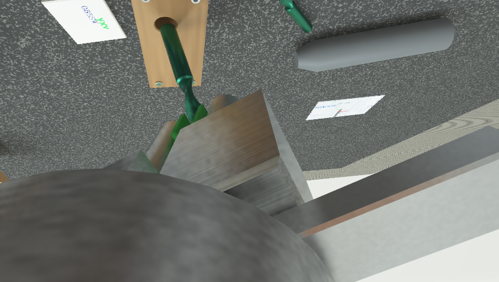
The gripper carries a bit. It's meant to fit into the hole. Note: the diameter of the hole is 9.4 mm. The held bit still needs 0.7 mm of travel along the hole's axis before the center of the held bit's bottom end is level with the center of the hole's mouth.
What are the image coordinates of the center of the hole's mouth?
[165, 25]
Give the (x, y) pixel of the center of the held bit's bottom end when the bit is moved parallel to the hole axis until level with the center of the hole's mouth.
[167, 27]
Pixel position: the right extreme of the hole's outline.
[176, 25]
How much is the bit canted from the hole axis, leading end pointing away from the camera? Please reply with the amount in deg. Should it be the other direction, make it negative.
7
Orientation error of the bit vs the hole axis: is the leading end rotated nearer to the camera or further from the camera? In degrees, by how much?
7° further
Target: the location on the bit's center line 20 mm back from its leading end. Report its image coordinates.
[179, 62]
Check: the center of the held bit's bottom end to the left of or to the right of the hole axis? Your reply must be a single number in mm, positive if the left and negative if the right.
-0.6
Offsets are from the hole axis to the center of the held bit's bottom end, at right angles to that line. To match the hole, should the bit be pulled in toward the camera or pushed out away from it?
Pulled in
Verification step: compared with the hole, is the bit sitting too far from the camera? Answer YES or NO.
YES
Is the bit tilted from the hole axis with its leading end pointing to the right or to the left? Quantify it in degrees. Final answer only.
10° left
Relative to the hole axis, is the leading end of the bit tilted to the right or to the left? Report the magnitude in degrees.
10° left
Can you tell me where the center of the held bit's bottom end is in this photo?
[167, 28]
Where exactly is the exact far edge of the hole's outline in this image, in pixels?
[166, 32]
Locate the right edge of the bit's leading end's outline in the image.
[173, 27]
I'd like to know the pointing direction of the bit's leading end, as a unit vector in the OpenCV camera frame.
[-0.34, -0.86, 0.37]
